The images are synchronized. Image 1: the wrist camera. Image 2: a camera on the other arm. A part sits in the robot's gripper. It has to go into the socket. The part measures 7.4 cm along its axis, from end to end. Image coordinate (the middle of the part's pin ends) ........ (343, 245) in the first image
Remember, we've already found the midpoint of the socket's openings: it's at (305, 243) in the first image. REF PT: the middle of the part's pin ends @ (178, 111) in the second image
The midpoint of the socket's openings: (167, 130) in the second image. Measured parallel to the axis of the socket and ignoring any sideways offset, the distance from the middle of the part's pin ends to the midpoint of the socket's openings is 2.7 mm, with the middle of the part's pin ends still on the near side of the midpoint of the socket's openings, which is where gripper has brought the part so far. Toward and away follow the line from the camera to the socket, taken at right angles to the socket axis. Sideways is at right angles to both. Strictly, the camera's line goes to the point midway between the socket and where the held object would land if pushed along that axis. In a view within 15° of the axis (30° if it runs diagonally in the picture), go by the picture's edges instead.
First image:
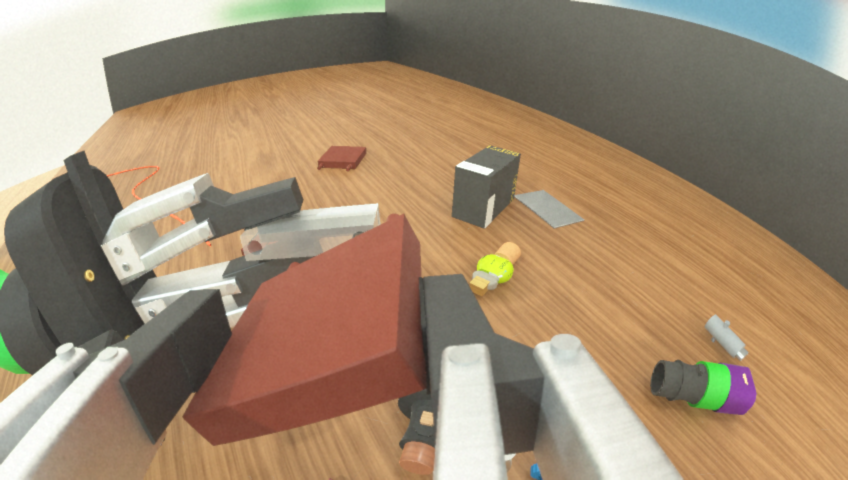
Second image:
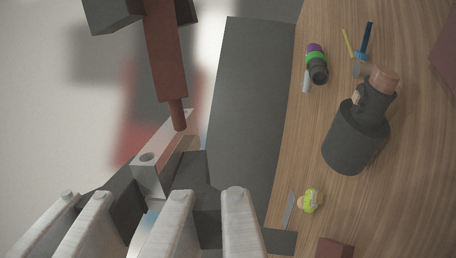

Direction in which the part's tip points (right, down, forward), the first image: [-0.01, -0.42, 0.91]
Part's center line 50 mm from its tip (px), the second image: (159, 7)
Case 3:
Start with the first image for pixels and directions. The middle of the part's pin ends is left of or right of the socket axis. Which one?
Right
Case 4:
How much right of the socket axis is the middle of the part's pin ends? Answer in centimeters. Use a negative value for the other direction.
+1.23
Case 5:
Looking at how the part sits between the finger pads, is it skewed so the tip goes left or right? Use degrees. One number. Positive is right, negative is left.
+1
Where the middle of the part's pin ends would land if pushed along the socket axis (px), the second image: (179, 116)
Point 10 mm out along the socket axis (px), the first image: (298, 256)
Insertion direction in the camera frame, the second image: [0.11, 0.88, 0.45]
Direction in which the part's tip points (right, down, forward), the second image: [0.11, 0.88, 0.46]
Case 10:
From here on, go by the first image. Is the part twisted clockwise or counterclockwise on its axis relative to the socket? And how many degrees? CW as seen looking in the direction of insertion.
Counterclockwise, 23 deg
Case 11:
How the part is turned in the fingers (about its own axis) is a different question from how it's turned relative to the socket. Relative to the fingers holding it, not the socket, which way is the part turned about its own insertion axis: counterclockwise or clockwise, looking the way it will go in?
Counterclockwise
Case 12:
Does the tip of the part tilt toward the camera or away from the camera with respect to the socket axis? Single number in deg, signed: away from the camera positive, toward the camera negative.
0
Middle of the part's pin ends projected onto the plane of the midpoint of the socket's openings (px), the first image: (344, 241)
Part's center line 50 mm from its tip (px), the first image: (309, 334)
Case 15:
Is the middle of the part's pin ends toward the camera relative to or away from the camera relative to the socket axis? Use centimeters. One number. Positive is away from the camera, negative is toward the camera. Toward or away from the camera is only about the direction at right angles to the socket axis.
-0.75
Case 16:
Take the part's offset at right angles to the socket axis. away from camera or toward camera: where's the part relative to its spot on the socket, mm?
toward camera, 7.5 mm
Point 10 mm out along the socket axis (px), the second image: (162, 108)
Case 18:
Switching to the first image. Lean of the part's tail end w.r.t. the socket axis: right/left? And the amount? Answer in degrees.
Left, 1 deg
